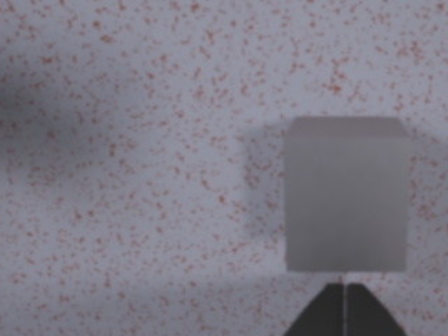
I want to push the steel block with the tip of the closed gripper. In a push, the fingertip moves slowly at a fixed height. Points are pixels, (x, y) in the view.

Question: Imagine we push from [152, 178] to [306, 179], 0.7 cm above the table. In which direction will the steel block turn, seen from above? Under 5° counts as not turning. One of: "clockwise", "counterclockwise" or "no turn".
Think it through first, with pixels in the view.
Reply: In the view, it goes mostly right.
The center of mass is at [346, 187]. Projected to the push's height, it's at [346, 179].
The push's line passes through the center of mass.
Pushing right, through the center of mass, slides it with almost no turn.
Answer: no turn
